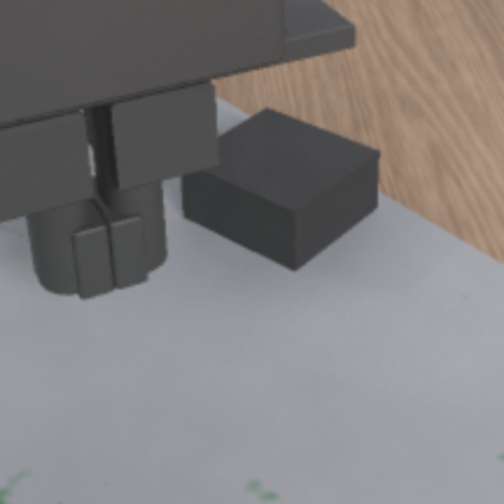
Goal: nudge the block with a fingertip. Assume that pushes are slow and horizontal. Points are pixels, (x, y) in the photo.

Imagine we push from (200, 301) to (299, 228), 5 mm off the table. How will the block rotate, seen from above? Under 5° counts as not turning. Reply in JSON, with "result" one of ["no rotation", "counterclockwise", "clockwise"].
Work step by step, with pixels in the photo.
In the photo, it goes mostly right.
The center of mass is at (280, 184). Projected to the push's height, it's at (280, 199).
The push's line passes below the center of mass.
Pushing right, below the center of mass, turns it counterclockwise.
Answer: {"result": "counterclockwise"}
